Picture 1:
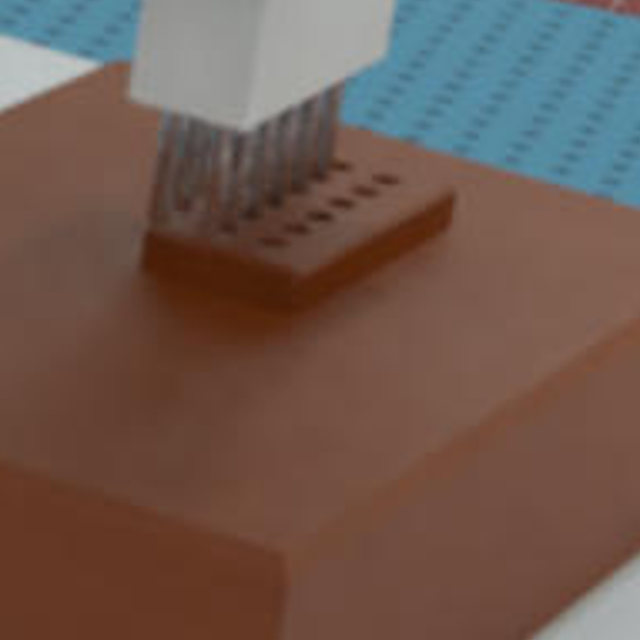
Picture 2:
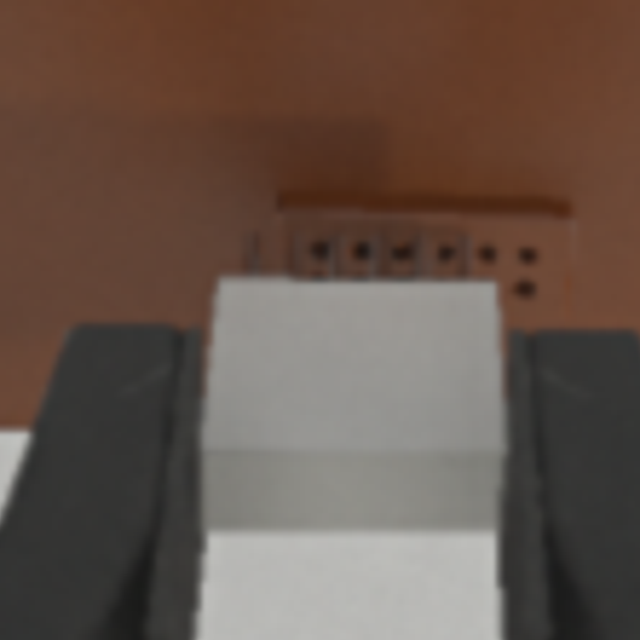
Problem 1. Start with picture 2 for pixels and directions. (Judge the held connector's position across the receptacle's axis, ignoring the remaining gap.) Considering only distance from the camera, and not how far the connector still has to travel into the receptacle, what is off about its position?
It is too close to the camera

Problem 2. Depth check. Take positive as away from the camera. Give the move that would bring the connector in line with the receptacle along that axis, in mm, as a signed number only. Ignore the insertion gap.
+2.5

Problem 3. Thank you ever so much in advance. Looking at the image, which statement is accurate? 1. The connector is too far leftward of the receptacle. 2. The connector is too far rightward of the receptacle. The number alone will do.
1

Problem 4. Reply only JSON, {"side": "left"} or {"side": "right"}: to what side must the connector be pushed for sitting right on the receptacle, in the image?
{"side": "right"}

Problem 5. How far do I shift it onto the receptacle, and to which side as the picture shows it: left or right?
5.4 mm to the right
